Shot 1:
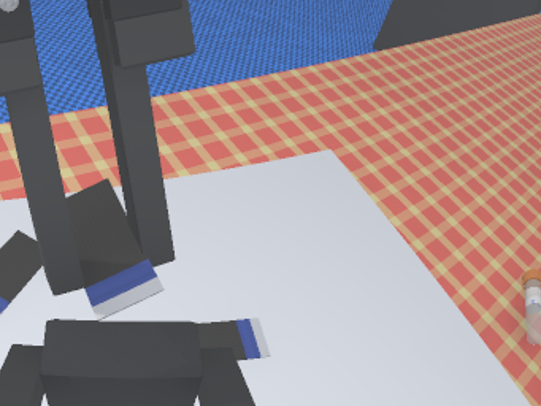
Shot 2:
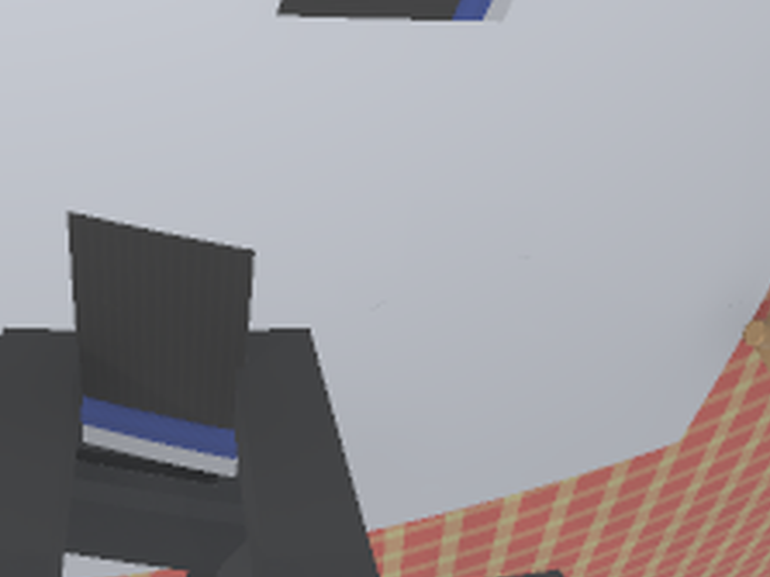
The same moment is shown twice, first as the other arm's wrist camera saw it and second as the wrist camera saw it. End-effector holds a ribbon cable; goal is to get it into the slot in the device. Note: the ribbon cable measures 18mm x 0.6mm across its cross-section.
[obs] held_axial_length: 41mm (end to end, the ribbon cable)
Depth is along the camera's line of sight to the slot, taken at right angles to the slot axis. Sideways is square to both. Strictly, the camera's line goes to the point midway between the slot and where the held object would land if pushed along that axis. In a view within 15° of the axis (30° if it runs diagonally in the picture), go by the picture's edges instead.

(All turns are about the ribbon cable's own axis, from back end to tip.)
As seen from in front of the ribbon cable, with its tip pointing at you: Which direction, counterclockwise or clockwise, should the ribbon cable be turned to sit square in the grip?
Clockwise
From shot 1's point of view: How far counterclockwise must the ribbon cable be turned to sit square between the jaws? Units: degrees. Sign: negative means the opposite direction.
-16.4
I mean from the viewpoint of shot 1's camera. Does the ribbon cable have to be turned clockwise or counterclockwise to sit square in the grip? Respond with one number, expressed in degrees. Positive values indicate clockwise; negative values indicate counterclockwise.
16.4
